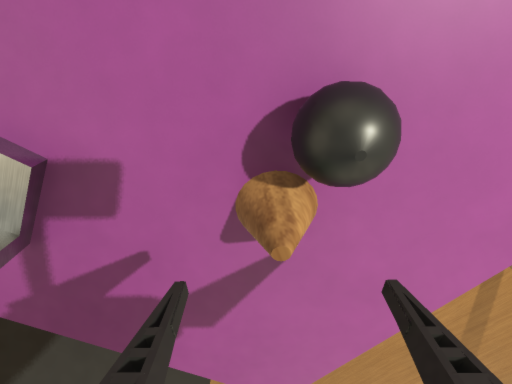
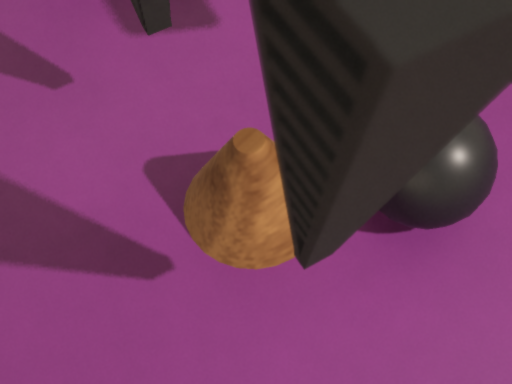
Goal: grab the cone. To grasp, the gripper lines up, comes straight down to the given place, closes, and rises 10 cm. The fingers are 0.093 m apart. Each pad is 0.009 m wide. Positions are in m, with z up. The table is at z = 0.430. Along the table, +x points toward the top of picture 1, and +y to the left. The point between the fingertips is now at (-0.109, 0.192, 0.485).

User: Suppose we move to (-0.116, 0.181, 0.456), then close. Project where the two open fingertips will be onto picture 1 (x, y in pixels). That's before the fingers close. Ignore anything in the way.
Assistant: (220, 254) and (377, 252)

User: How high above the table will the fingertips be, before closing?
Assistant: 0.026 m

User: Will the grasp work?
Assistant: No.

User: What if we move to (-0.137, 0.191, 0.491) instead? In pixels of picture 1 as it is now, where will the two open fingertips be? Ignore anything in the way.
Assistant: (194, 331) and (375, 331)

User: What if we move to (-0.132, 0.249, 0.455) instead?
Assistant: (115, 269) and (260, 268)

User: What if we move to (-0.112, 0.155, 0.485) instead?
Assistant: (264, 292) and (459, 291)
